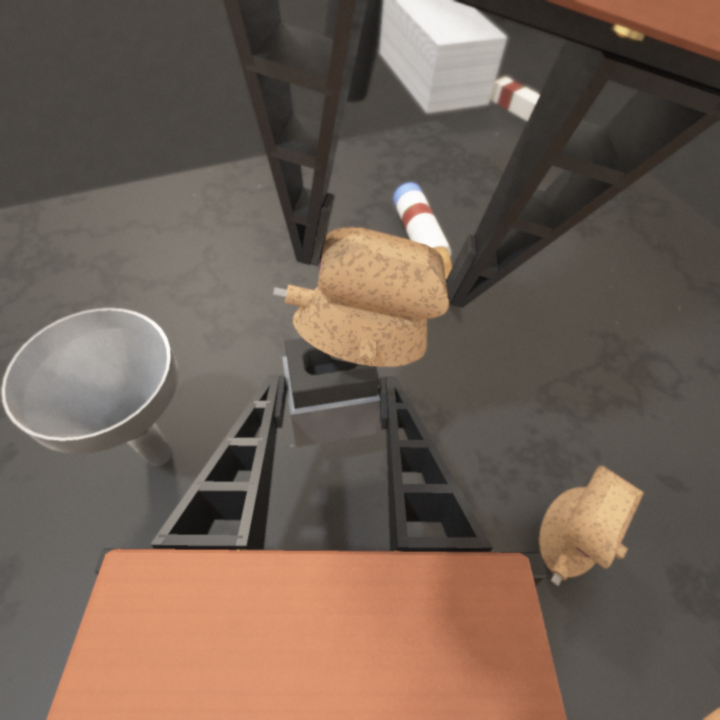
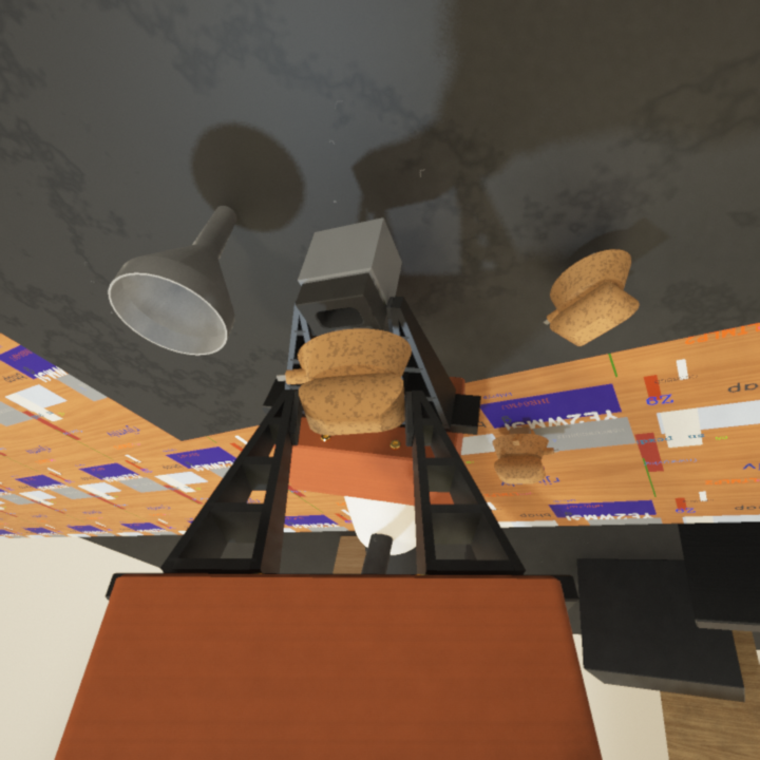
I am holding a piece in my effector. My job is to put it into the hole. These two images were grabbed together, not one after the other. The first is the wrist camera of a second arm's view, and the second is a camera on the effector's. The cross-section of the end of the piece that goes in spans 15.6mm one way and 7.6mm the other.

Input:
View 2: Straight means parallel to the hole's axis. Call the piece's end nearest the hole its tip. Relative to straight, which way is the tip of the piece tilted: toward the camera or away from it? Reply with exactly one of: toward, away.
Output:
away

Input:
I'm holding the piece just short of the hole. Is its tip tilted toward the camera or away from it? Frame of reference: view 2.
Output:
Away from the camera.

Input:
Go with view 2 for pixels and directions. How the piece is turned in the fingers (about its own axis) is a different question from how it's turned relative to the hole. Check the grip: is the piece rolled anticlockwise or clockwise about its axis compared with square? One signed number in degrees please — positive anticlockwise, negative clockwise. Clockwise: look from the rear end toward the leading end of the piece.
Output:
+6

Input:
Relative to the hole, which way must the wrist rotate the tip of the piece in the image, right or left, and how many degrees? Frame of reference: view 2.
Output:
Right, 9 degrees

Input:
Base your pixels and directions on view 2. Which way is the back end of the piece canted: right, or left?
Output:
It's canted right.

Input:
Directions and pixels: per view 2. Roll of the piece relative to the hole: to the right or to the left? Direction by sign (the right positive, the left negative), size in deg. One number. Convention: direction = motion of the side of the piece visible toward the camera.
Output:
+15

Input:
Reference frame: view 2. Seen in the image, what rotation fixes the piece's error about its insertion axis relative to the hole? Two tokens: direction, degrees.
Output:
anticlockwise 15
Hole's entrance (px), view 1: (331, 359)
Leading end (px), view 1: (353, 353)
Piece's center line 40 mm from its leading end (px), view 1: (392, 254)
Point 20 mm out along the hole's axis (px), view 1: (331, 321)
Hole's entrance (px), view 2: (339, 319)
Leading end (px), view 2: (354, 334)
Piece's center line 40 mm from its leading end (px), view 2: (353, 419)
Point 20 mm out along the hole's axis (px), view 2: (327, 360)
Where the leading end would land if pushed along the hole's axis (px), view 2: (357, 322)
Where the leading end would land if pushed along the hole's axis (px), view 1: (352, 364)

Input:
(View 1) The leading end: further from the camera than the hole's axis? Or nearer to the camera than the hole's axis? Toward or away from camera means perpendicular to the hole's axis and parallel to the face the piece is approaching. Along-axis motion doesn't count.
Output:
Nearer

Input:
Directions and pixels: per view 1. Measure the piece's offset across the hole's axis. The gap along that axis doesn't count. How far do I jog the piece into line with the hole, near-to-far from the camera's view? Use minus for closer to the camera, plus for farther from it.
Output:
+1.7 mm

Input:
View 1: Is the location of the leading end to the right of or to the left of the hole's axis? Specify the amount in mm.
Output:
Right, 7.0 mm

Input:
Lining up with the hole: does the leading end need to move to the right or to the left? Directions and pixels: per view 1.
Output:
Left
